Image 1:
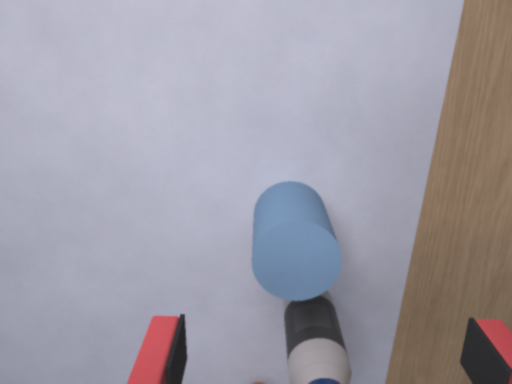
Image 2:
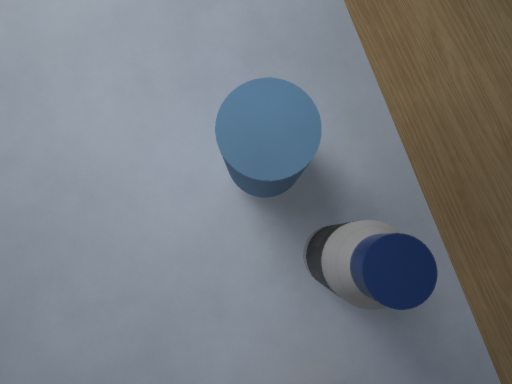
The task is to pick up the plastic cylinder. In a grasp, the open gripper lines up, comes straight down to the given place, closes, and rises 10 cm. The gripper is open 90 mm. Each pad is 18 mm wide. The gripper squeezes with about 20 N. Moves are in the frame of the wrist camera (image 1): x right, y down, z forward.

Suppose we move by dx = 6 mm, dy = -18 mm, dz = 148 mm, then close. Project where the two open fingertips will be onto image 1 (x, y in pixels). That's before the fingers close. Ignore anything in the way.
(231, 235) and (366, 237)

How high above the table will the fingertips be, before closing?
44 mm

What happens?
It's held firmly, and lifts cleanly.
